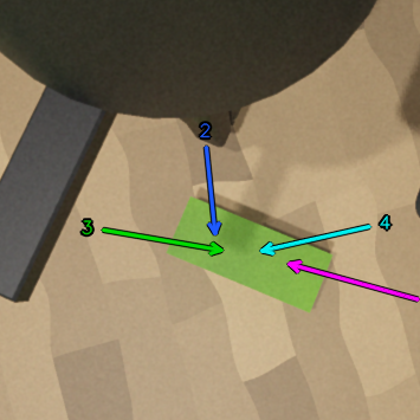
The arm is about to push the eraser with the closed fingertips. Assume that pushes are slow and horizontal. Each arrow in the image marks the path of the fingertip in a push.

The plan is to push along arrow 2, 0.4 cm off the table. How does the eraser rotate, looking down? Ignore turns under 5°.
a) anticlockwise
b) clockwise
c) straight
a
